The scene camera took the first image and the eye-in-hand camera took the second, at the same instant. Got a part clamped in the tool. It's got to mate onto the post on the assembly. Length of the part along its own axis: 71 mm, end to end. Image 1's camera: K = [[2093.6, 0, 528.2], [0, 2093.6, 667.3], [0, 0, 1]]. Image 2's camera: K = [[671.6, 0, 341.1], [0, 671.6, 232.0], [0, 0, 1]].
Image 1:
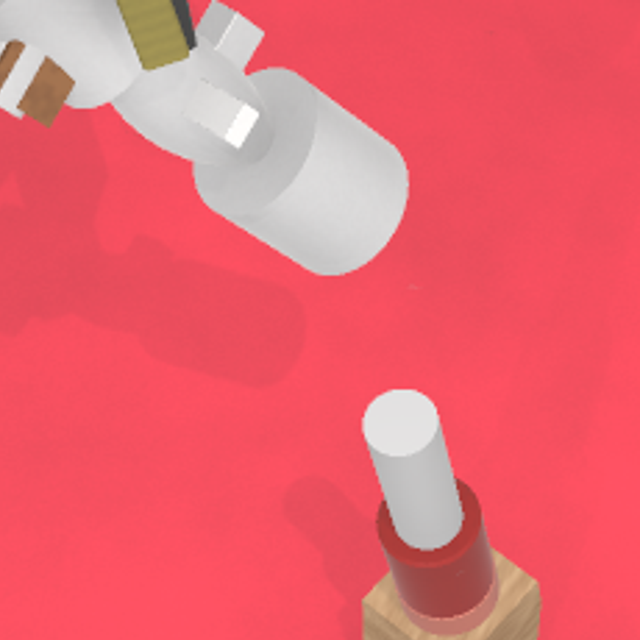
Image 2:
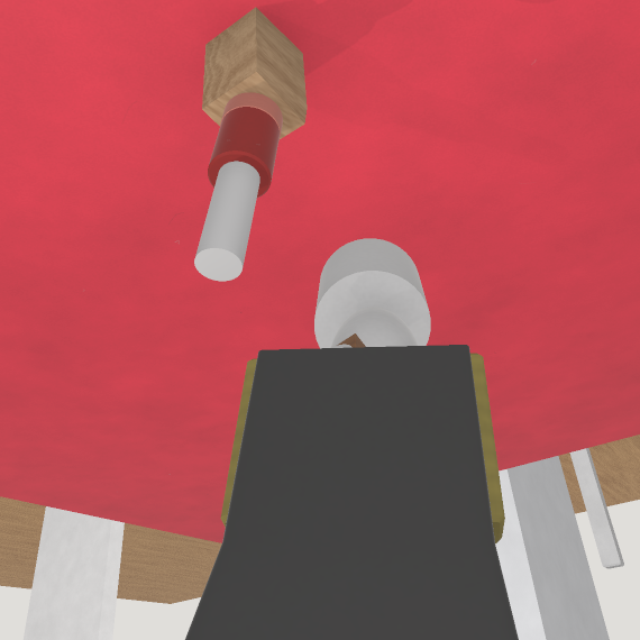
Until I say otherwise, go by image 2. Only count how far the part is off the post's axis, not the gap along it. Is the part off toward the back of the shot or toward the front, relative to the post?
Toward the front
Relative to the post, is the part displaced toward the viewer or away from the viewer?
Toward the viewer
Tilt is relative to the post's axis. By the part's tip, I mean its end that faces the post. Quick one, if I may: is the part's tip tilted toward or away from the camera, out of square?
Away
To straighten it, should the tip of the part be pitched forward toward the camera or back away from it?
The tip should be pitched forward toward the camera.
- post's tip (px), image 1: [400, 422]
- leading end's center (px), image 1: [348, 206]
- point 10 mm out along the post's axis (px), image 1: [390, 387]
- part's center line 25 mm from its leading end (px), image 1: [235, 129]
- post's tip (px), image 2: [218, 265]
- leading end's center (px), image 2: [369, 286]
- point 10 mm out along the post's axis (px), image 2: [210, 299]
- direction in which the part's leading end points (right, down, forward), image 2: [0.02, -0.27, 0.96]
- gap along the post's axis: 5.1 mm
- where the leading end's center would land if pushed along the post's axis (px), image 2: [369, 268]
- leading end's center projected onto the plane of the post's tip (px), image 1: [354, 226]
